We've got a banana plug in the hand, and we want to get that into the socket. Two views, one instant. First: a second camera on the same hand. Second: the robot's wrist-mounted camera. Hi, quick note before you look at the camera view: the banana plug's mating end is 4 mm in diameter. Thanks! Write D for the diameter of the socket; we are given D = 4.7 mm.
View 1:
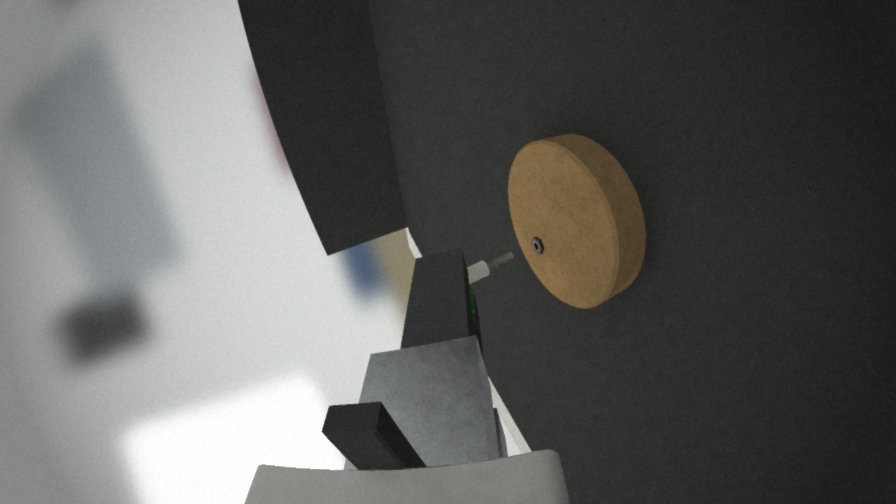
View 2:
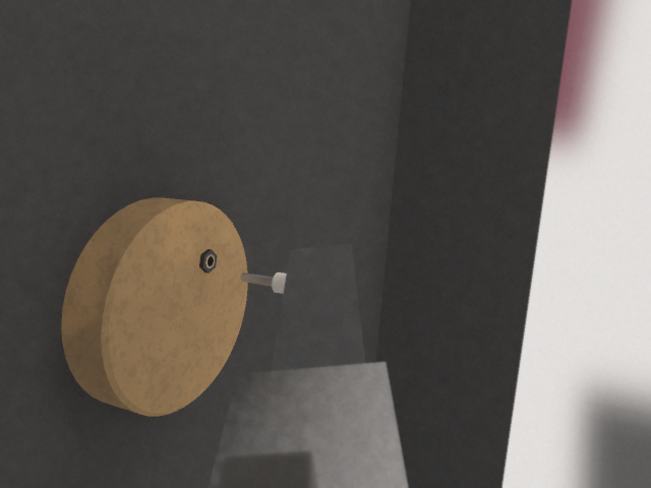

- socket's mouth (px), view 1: x=536, y=246
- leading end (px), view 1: x=512, y=254
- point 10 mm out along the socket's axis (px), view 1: x=522, y=251
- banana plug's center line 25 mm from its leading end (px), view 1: x=474, y=273
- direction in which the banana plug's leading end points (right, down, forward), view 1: [0.88, -0.39, 0.26]
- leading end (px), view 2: x=242, y=277
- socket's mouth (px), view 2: x=210, y=261
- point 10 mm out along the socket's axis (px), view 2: x=228, y=264
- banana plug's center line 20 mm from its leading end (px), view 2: x=281, y=283
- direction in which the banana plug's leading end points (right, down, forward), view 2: [-0.91, -0.10, 0.41]
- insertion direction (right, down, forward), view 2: [-0.93, -0.12, 0.35]
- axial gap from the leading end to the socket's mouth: 18.8 mm
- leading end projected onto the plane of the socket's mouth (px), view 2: x=206, y=271
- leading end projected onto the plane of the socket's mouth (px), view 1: x=539, y=243

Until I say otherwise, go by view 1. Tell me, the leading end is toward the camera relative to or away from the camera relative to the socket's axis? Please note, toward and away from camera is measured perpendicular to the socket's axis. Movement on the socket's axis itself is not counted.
toward

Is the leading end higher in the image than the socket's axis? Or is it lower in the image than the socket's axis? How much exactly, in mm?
higher, 0.7 mm

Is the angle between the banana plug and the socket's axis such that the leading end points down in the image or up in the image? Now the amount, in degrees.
up, 4°

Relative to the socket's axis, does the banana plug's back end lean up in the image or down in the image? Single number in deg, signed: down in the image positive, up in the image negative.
4
